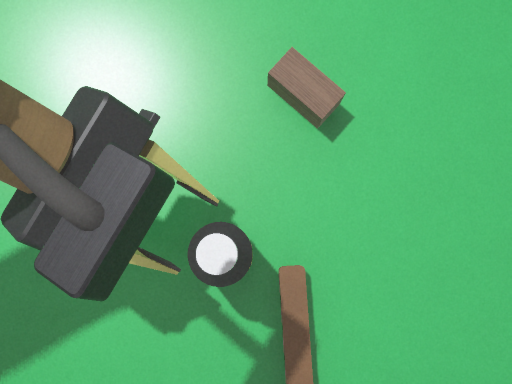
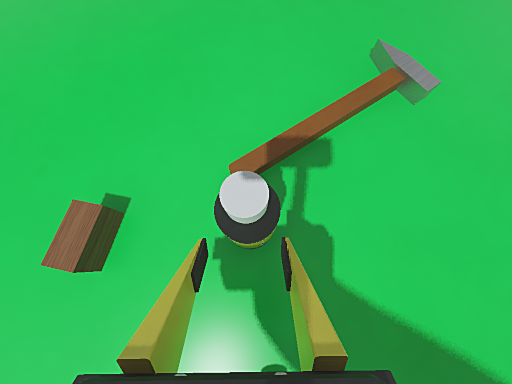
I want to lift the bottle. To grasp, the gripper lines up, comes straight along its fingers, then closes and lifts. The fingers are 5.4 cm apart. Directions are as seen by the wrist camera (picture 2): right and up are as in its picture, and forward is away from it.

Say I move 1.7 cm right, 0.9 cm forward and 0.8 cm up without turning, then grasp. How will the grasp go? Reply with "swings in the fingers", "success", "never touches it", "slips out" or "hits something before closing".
hits something before closing

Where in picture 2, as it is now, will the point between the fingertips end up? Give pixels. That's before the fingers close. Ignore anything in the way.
[266, 232]

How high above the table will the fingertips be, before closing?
6.4 cm
